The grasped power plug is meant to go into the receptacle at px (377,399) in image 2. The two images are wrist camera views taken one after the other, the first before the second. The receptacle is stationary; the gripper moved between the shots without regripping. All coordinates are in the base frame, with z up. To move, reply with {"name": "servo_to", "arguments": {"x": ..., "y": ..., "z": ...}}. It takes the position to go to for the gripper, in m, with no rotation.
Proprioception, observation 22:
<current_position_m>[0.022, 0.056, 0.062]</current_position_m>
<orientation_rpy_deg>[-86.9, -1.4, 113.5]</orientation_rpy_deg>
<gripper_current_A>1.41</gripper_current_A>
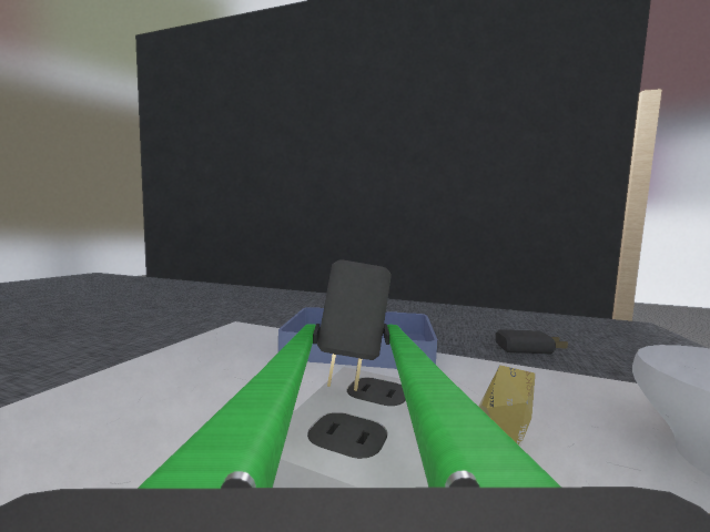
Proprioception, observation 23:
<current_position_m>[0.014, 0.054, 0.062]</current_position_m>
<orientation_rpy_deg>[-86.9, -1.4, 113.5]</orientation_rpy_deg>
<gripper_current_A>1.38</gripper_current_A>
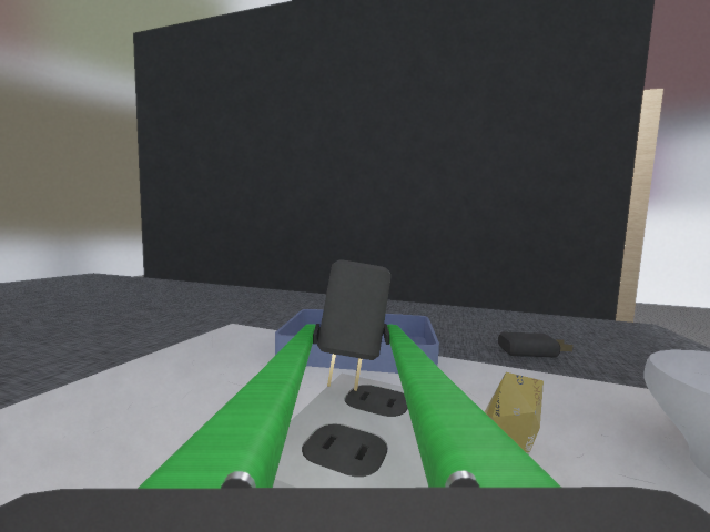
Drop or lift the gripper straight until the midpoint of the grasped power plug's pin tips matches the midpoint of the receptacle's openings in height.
{"name": "servo_to", "arguments": {"x": 0.014, "y": 0.054, "z": 0.060}}
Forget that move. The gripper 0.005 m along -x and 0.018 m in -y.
{"name": "servo_to", "arguments": {"x": 0.009, "y": 0.036, "z": 0.062}}
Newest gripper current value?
1.38 A
